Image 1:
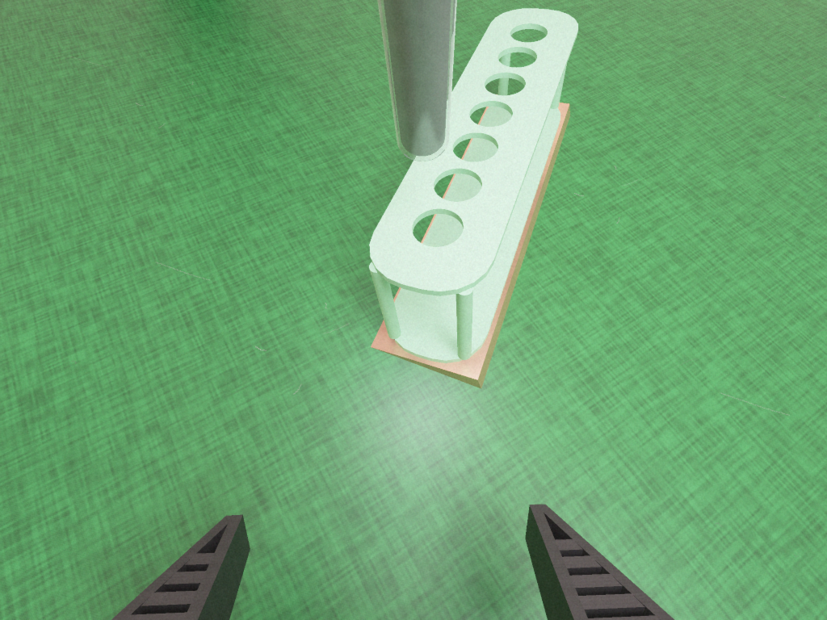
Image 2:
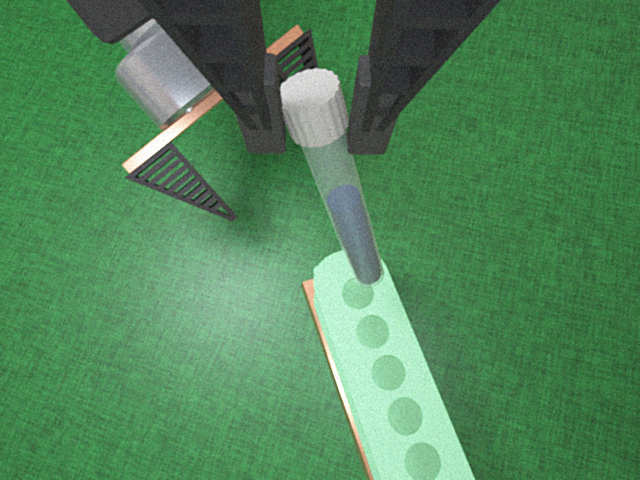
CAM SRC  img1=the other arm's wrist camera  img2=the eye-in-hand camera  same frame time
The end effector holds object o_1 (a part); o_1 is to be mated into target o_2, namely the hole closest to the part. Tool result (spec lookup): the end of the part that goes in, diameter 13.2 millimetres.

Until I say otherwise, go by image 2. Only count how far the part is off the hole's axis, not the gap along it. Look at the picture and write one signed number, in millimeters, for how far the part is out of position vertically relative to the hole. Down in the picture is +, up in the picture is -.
-1.1 mm

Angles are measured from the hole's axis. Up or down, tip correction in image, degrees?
Up 13.9°

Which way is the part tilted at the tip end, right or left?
Right

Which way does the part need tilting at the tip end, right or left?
Left

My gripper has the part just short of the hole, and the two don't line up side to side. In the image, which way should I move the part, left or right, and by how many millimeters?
Left, 1.9 mm

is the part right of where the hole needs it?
yes
